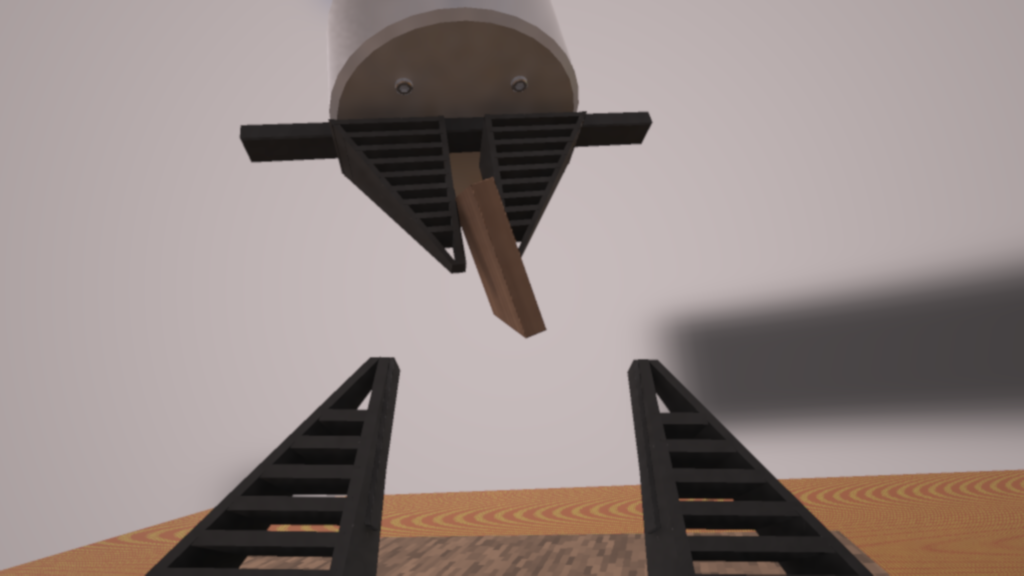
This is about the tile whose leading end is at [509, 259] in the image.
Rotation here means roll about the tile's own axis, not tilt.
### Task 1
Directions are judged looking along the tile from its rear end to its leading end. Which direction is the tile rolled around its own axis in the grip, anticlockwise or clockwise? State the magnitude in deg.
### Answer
Clockwise, 15 deg
